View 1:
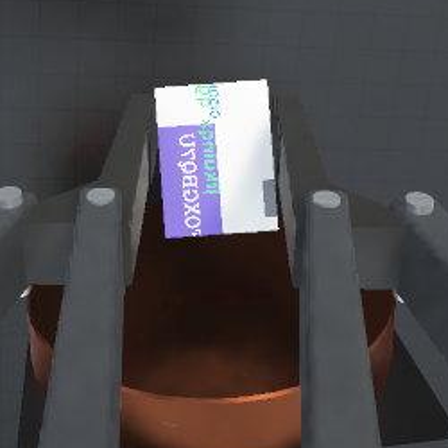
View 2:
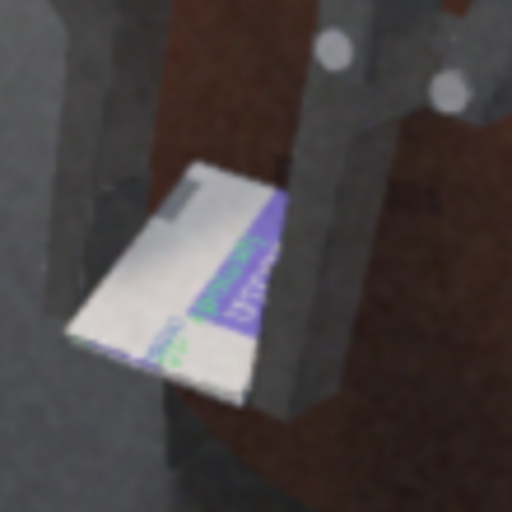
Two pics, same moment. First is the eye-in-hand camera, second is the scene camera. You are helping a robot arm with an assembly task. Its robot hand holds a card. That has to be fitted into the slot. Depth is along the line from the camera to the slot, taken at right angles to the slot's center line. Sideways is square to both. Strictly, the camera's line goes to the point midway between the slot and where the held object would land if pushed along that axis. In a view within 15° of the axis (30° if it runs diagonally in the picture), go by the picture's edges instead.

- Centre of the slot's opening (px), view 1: (218,297)
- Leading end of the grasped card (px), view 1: (221,233)
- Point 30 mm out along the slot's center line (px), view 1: (218,176)
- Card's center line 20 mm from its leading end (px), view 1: (215,139)
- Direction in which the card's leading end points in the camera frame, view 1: [0.07, 1.00, -0.04]
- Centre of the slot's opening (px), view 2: (356,185)
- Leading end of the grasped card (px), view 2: (278,195)
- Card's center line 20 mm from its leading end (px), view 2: (201,300)
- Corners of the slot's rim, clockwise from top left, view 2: (273,154), (442,188), (442,217), (274,182)
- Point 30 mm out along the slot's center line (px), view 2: (232,265)
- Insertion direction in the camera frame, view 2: [0.57, -0.26, 0.78]
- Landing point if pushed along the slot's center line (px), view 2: (356,147)
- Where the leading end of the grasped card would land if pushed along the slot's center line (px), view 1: (221,310)
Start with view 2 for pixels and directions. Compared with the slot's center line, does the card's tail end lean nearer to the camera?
No
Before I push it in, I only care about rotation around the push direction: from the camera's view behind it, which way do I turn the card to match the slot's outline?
Counterclockwise
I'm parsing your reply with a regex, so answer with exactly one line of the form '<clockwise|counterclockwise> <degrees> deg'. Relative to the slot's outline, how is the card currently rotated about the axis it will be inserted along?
clockwise 9 deg
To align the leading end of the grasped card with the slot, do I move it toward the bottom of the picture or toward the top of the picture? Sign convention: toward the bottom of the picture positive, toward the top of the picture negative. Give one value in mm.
4
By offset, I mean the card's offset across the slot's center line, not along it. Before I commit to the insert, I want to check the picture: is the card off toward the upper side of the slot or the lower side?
It's off toward the upper side in the picture.
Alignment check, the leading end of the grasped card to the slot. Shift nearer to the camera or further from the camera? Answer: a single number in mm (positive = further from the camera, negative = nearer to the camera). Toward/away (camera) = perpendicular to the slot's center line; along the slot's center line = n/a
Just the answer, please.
3
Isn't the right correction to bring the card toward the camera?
No
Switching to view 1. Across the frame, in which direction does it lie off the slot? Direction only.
right
